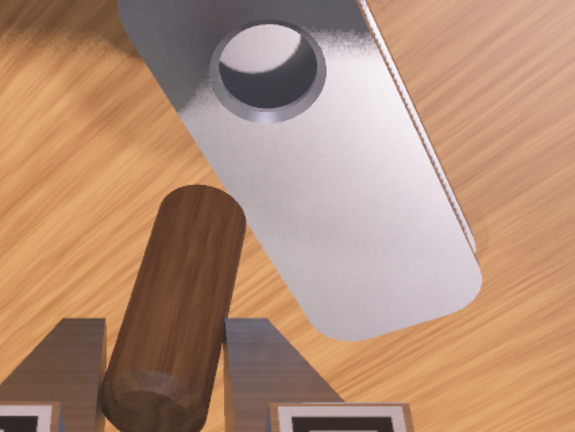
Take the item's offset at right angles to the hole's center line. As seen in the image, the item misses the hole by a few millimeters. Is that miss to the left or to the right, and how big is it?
To the left, 9.3 mm

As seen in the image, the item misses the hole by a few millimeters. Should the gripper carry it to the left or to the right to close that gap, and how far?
To the right, 9.3 mm

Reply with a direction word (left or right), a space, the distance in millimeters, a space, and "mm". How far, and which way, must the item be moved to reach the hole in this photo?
right 9.3 mm

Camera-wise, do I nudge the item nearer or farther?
nearer

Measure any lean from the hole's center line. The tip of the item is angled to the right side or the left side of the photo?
It is angled to the right side.

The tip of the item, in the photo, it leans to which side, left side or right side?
right
